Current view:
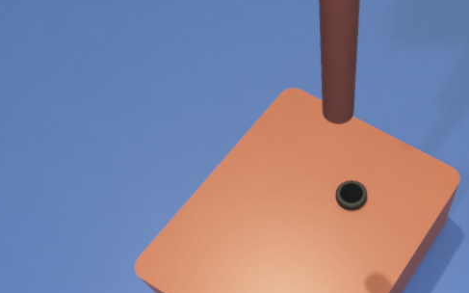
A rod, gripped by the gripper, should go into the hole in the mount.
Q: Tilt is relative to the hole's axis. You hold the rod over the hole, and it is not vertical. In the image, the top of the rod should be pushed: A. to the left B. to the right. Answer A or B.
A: A

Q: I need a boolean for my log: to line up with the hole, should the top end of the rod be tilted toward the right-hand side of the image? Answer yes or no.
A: no

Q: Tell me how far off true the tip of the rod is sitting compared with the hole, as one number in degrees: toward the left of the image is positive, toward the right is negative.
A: 2°

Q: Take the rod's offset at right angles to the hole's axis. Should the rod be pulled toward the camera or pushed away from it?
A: pushed

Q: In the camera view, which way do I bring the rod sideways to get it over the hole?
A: To the right

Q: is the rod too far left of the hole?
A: yes

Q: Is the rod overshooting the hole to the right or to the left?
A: left
